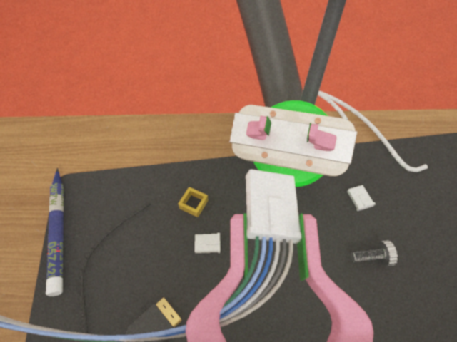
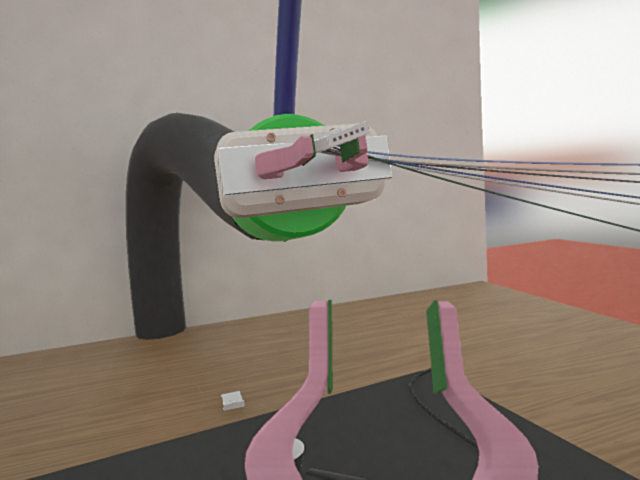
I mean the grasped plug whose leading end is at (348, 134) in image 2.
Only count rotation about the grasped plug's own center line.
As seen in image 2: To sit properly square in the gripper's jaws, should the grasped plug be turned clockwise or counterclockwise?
Clockwise

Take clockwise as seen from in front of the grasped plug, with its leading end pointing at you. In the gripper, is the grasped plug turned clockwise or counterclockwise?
Counterclockwise
